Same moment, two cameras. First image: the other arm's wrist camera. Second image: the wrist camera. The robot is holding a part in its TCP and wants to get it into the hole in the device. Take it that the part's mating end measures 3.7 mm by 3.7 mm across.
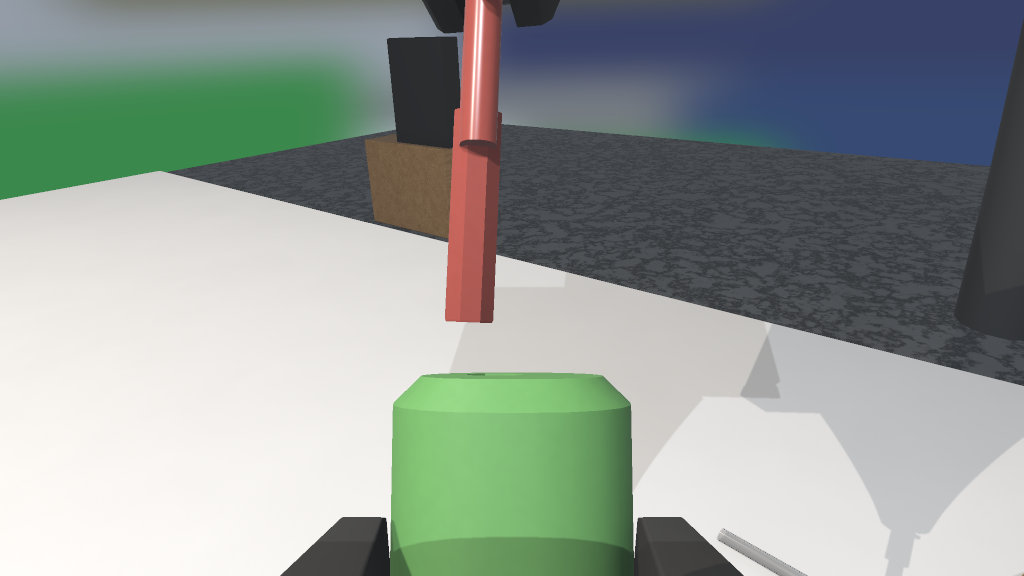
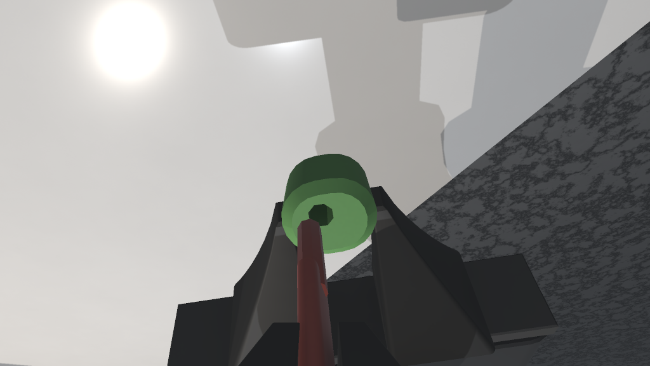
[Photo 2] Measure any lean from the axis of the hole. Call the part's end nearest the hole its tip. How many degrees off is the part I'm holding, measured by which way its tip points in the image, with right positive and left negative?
-3°

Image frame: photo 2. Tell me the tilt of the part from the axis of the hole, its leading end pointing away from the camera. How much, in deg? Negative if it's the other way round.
-2

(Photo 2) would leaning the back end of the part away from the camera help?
no

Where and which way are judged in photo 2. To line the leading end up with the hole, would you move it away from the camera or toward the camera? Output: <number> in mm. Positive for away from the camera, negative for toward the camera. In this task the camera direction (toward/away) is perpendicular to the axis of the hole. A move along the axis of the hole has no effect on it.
-0.5
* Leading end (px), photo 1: [468, 322]
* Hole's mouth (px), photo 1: [495, 374]
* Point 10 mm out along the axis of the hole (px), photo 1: [495, 245]
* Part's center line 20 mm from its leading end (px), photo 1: [479, 68]
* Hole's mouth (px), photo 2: [320, 215]
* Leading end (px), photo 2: [309, 228]
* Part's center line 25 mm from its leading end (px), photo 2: [316, 345]
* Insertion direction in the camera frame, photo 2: [-0.02, -0.37, 0.93]
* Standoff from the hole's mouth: 4.0 mm
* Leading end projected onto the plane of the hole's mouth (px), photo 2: [309, 217]
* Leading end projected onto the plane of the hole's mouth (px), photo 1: [468, 374]
